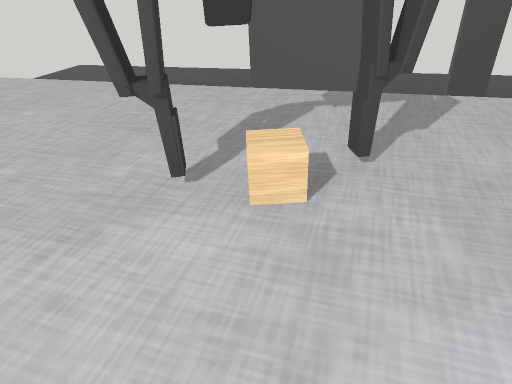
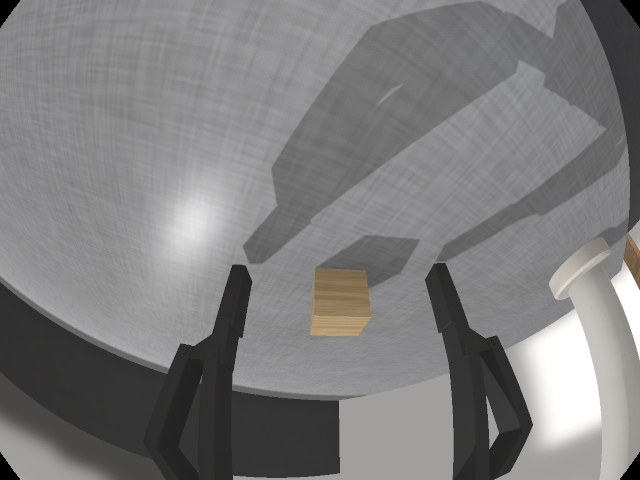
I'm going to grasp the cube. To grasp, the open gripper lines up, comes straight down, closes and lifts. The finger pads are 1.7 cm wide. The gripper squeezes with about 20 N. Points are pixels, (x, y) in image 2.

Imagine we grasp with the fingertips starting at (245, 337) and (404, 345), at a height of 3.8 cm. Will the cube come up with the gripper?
No
